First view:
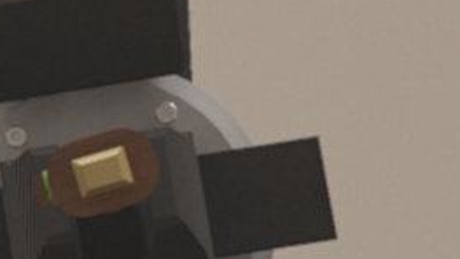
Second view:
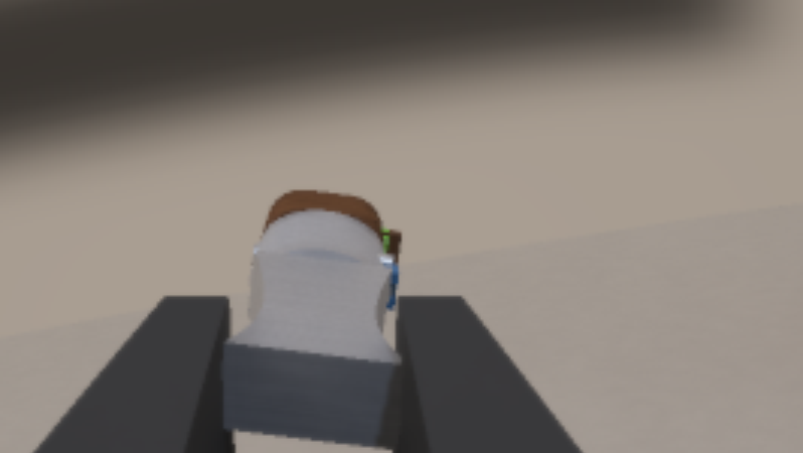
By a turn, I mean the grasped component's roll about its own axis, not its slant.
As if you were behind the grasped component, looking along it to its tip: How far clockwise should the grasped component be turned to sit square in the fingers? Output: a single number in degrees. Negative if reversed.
-7.3
